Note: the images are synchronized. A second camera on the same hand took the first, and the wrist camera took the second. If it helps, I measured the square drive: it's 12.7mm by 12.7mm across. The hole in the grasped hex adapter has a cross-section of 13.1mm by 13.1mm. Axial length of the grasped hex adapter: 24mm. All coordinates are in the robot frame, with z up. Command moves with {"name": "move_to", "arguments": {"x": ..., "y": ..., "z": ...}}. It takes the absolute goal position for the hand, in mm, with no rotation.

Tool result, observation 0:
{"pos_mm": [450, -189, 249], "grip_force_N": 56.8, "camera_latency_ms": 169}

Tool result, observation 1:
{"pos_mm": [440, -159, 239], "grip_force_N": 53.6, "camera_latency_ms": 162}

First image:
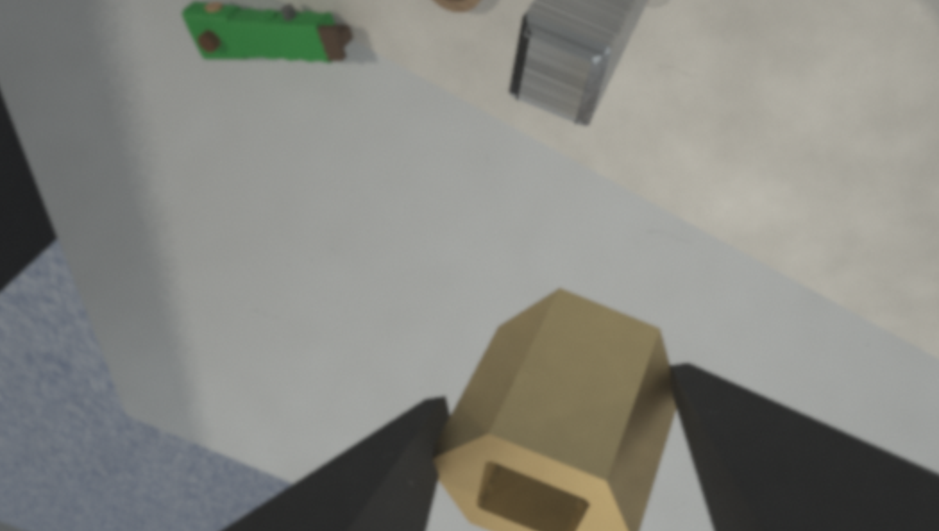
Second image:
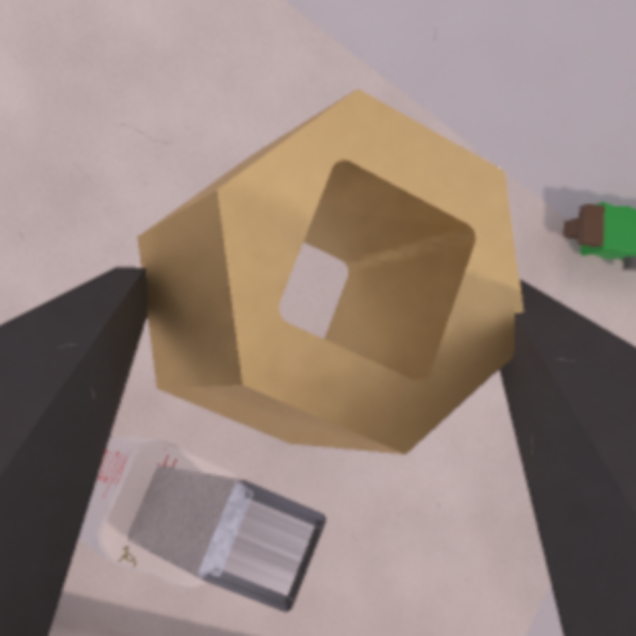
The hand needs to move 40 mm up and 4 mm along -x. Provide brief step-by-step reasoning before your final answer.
Now at [440, -159, 239]
Move by [-4, 0, 40]
x: 440 - 4 = 436
y: -159 + 0 = -159
z: 239 + 40 = 279
So: {"name": "move_to", "arguments": {"x": 436, "y": -159, "z": 279}}

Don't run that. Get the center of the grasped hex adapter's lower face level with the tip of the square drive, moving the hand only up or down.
{"name": "move_to", "arguments": {"x": 440, "y": -159, "z": 212}}

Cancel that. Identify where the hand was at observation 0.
[450, -189, 249]
